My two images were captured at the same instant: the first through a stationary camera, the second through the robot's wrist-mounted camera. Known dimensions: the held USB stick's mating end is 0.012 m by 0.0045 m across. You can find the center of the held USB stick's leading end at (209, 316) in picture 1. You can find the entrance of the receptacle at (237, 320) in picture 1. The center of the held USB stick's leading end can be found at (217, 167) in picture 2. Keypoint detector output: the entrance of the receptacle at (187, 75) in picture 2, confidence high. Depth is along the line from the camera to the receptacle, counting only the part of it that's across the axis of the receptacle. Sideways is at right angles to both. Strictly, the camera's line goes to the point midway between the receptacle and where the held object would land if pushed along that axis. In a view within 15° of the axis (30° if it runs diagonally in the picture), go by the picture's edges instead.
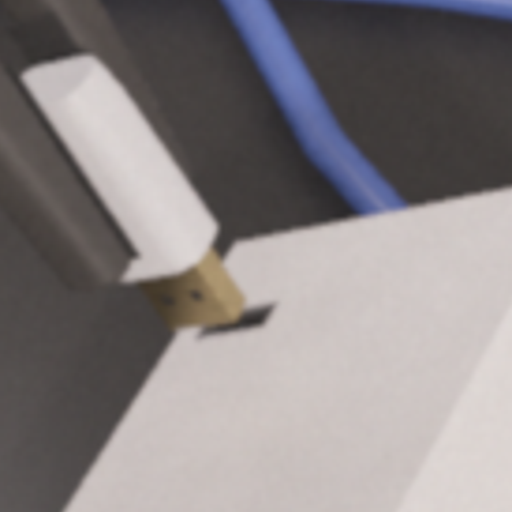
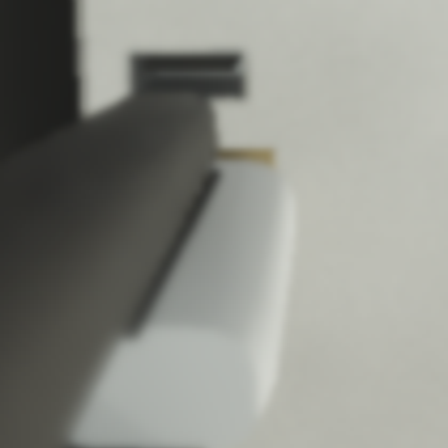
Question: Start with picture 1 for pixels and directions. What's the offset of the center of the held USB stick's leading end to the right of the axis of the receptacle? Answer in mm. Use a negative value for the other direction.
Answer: -2.9
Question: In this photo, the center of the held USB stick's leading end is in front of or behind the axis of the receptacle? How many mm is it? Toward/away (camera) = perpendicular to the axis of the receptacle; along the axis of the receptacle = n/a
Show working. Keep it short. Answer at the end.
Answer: Picture 1: leading end at (209, 316), receptacle at (237, 320)
Picture 2: leading end at (217, 167), receptacle at (187, 75)
Let g be the gap along the axis, d the offset away from picture 1's camera, and s the offset to the right in picture 1
s ≈ -2.9 mm
In picture 1 it looks 2.6 mm out along the axis: 0.9 g + 0.44 d = 2.6
In picture 2 it looks 8.0 mm across the axis (right is positive): -0.99 d + 0.12 s = 8.0
Solving: g = 7.0 mm, d = -8.4 mm
Answer: In front, 8.4 mm
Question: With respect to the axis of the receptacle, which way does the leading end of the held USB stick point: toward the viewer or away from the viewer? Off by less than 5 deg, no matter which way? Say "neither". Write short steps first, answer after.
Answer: Leading end at (209, 316)
30 mm back along its center line: (97, 156)
If it were straight, that would be at (97, 151)
The difference has a component of 3.5 px toward the viewer
At about 2.87 px/mm, that's 3.5 / 2.87 = 1.2 mm
Its back end leans asin(1.2 / 30) = 2° that way, so its leading end points away from the viewer
Answer: neither
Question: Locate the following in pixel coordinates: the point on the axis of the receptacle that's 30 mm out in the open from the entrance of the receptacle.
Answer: (128, 159)
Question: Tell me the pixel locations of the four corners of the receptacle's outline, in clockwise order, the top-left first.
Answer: (211, 315), (277, 303), (263, 326), (197, 337)
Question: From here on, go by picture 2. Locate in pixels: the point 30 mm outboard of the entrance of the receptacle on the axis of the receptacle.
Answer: (124, 160)
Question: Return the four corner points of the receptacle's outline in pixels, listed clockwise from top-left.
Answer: (128, 53), (245, 53), (246, 98), (131, 98)
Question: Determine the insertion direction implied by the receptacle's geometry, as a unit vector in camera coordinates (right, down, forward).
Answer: [0.01, -0.30, 0.95]
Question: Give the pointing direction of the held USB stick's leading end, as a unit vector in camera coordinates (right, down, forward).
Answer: [-0.01, -0.33, 0.94]
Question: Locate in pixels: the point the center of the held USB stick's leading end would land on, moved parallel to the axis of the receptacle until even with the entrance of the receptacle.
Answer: (226, 147)
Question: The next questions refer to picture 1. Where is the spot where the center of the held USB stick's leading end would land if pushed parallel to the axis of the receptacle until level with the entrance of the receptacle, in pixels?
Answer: (235, 354)
